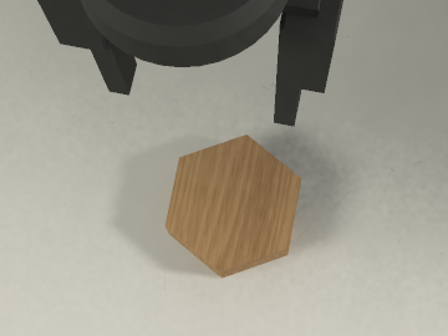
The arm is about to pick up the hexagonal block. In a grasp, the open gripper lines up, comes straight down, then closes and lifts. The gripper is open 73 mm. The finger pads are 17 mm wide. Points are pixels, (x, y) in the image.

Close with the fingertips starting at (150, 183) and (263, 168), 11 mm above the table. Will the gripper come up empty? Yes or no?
Yes
